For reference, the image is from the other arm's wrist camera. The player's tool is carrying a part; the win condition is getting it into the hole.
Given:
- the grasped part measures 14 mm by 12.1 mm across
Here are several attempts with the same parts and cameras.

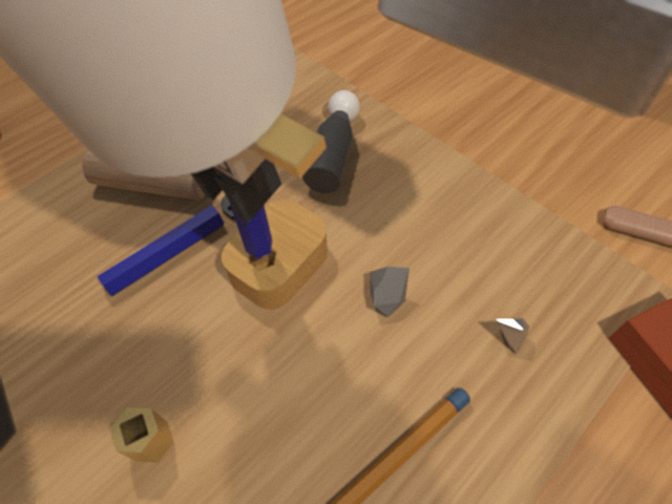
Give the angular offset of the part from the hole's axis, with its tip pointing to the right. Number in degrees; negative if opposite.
0.0

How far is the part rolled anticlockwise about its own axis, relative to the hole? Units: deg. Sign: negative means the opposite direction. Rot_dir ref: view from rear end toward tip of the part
4.0

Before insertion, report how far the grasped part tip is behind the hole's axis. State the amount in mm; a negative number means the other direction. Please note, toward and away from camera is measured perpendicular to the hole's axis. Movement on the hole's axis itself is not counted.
0.1

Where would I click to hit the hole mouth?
[262, 256]

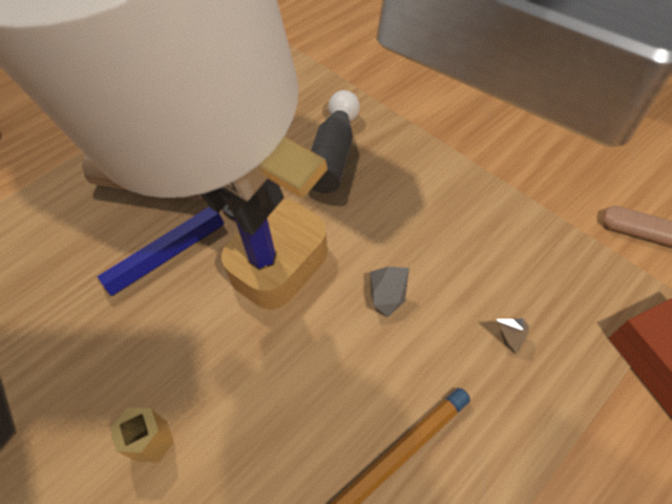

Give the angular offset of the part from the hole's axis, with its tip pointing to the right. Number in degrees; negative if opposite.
0.0

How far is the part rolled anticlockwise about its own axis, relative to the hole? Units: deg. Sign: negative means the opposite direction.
0.0

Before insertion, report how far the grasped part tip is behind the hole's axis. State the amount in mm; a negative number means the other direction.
0.0

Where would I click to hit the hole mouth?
[262, 256]

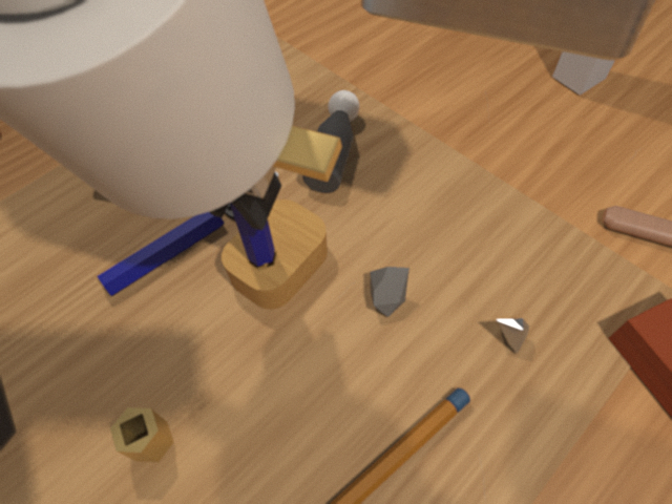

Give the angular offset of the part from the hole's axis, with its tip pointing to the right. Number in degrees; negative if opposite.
0.0

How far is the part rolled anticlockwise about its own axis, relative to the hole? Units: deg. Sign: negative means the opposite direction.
0.0

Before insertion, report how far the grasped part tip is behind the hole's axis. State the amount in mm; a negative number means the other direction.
0.0

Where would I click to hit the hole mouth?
[262, 256]

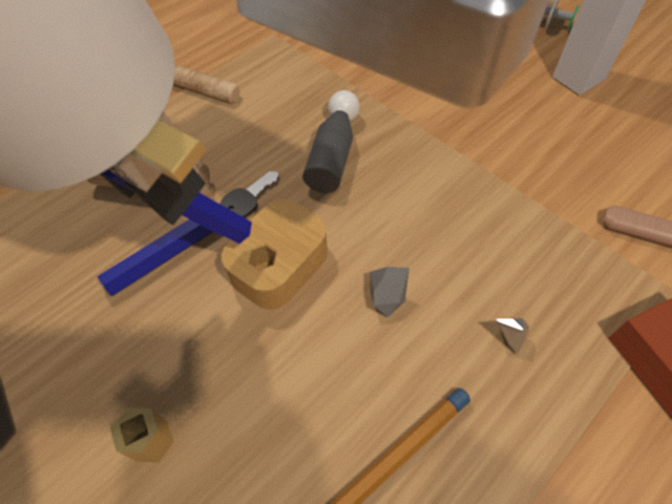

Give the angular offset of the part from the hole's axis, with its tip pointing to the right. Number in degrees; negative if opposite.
32.1

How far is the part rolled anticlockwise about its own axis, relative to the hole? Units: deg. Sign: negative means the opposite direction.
-0.2

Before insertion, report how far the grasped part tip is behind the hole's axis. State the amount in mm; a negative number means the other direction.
7.4

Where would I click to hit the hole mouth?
[262, 256]

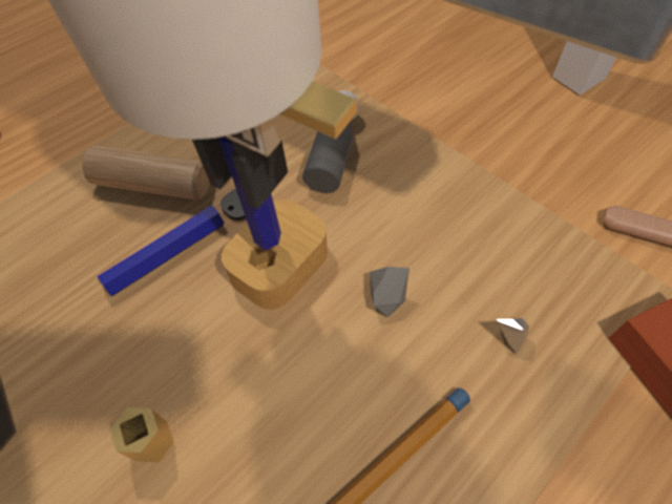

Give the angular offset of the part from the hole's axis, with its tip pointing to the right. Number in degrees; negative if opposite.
1.3

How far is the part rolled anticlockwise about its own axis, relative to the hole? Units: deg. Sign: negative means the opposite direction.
0.1

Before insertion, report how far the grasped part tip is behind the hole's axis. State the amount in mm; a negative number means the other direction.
3.5

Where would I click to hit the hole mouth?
[262, 256]

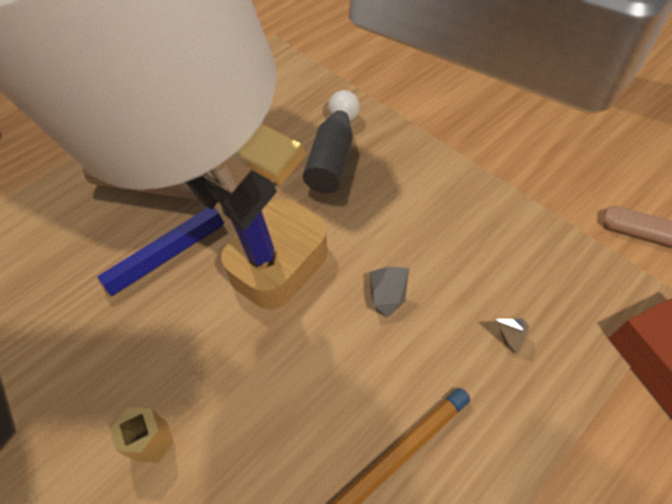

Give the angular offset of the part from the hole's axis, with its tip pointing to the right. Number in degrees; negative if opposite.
3.0

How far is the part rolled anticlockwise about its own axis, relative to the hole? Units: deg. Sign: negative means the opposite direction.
0.0

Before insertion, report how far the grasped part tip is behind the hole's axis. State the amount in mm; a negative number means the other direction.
-0.1

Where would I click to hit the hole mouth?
[262, 256]

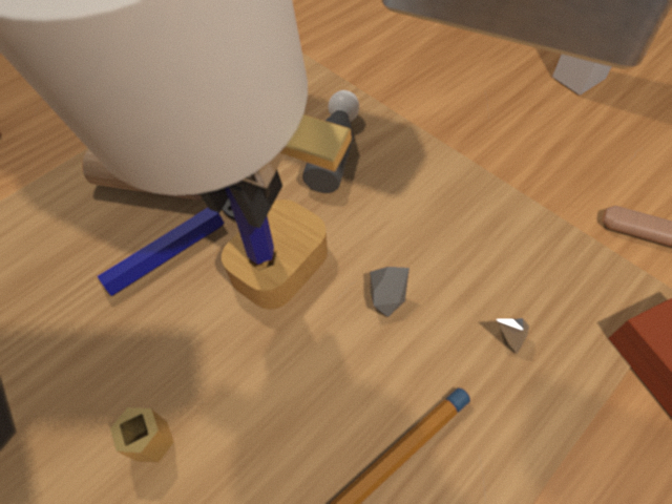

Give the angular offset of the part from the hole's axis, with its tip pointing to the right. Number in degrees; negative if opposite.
-0.4

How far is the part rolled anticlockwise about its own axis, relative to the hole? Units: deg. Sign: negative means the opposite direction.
0.0

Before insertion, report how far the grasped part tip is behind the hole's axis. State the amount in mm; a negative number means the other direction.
0.0

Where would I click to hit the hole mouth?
[262, 256]

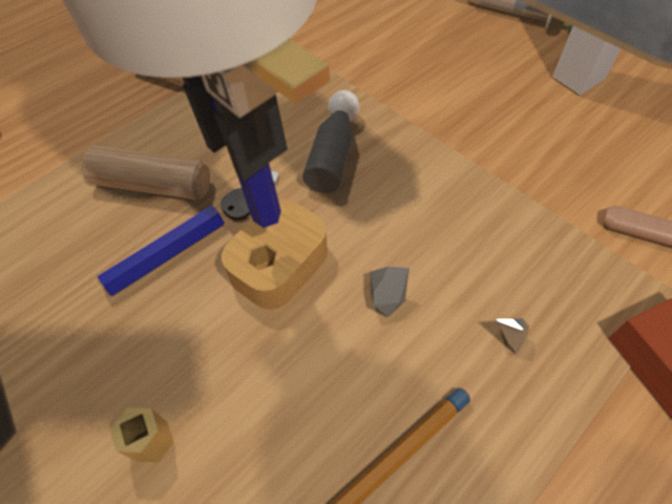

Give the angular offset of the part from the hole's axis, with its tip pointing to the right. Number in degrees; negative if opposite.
1.9

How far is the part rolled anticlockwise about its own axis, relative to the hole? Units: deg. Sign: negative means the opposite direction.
-1.2

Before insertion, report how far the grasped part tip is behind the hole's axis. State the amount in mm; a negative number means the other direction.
4.5

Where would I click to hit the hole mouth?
[262, 256]
